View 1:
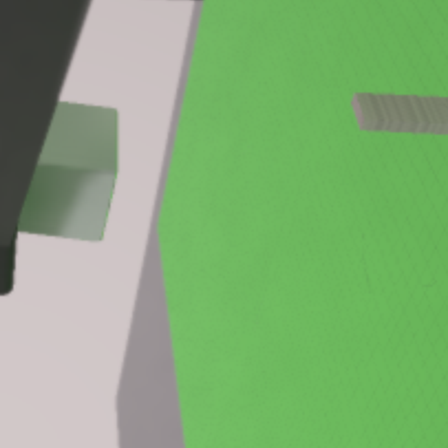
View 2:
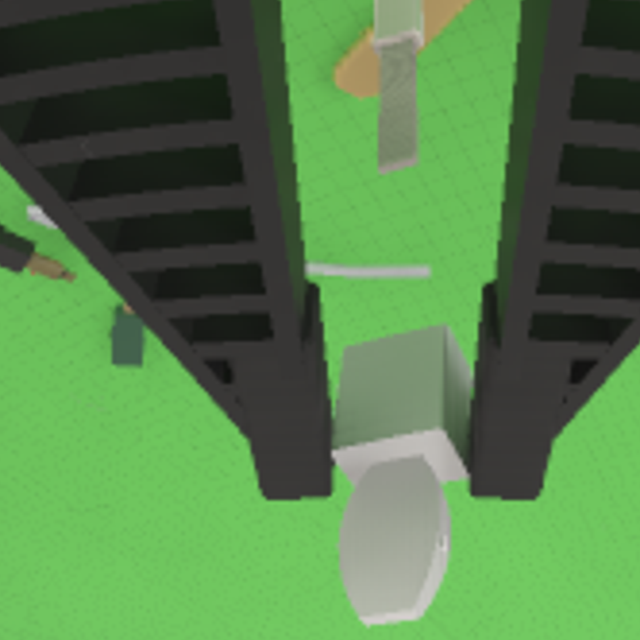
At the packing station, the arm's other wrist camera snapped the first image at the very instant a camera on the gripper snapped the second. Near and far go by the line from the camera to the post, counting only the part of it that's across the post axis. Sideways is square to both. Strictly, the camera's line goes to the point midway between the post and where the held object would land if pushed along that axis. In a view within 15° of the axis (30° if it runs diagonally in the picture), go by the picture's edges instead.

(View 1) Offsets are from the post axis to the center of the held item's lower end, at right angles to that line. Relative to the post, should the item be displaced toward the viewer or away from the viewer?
Toward the viewer

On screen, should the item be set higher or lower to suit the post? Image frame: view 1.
higher

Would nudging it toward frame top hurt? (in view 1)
No

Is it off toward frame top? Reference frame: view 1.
No

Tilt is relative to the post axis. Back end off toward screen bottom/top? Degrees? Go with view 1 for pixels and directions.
Toward screen top, 4.0°

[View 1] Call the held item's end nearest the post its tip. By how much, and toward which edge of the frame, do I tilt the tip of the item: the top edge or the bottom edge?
4.0° toward the top edge
